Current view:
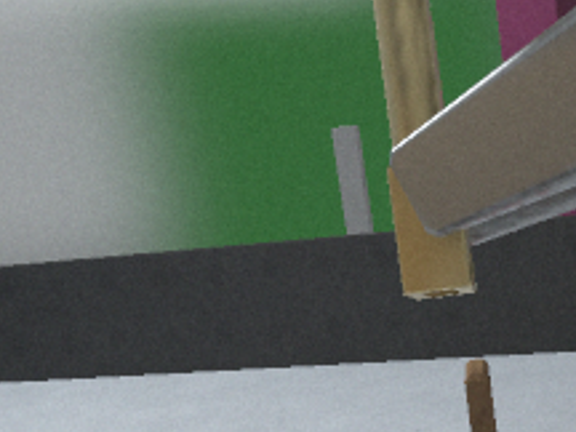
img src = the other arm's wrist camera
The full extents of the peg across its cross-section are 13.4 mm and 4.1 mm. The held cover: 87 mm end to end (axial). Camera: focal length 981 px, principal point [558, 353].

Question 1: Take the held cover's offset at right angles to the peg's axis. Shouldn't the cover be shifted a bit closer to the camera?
No
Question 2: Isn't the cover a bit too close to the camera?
Yes
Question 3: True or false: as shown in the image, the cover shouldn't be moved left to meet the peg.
True
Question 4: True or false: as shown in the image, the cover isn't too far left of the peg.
False
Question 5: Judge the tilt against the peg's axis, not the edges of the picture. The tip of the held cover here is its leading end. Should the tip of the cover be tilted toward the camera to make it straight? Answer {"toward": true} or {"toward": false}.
{"toward": false}
